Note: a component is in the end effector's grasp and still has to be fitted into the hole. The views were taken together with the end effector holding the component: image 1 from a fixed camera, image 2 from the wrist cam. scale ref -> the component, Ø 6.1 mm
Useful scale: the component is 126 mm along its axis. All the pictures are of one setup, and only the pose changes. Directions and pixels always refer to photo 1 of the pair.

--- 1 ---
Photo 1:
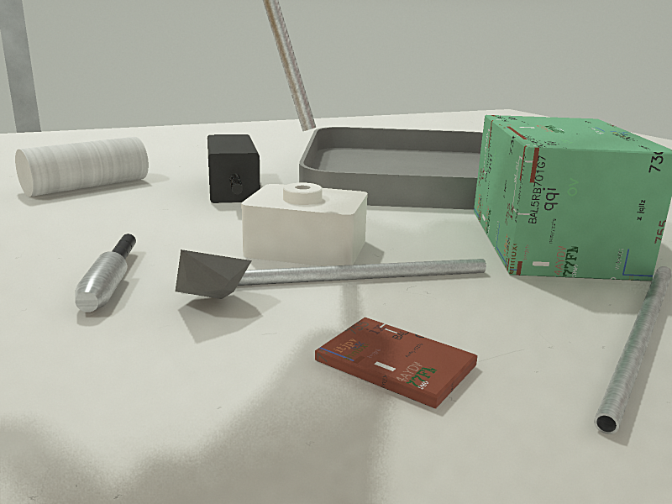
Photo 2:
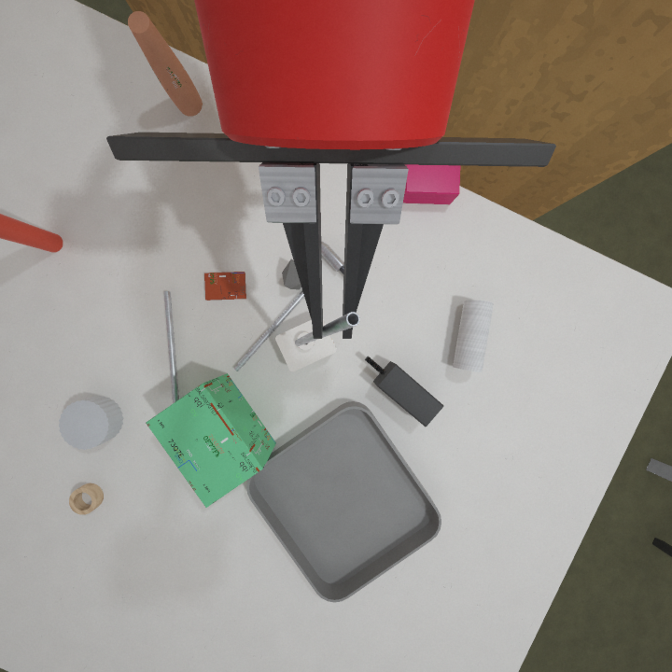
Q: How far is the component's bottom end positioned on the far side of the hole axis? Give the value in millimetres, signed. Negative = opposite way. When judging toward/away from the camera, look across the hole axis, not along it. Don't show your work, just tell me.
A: -2.0

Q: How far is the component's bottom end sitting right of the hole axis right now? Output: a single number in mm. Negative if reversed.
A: 2.6

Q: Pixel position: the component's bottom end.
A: [309, 129]

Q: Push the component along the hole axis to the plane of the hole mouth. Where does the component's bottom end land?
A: [308, 188]

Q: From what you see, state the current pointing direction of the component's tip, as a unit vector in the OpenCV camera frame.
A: [0.28, 0.92, 0.26]

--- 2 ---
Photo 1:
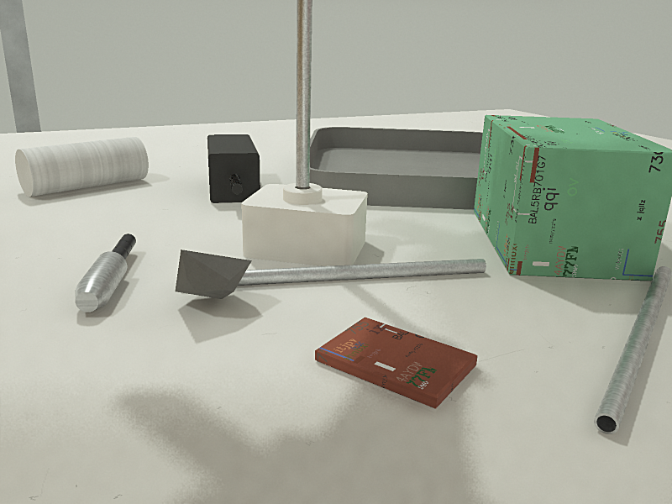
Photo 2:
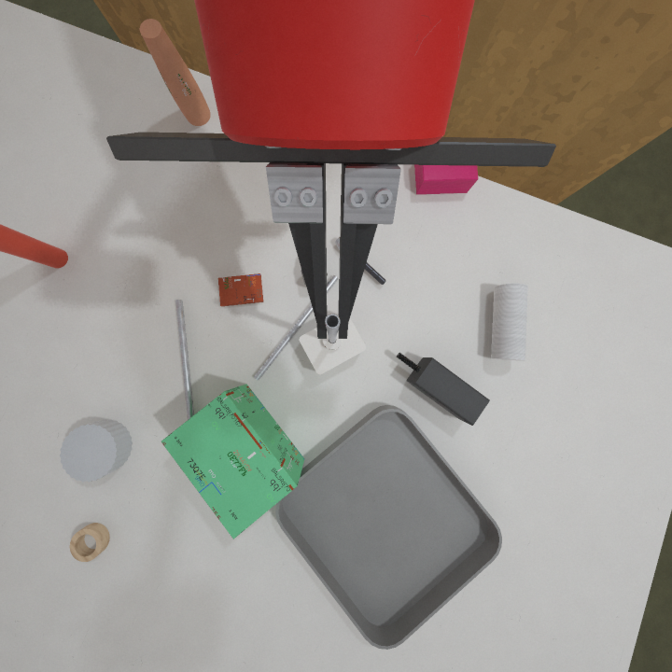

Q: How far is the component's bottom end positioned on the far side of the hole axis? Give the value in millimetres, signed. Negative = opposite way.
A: -0.1

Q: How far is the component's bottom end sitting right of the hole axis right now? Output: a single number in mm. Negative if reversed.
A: -0.1

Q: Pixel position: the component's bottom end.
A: [302, 185]

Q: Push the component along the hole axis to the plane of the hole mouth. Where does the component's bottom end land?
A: [302, 187]

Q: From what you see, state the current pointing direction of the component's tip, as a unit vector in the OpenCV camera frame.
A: [-0.03, 0.93, 0.35]
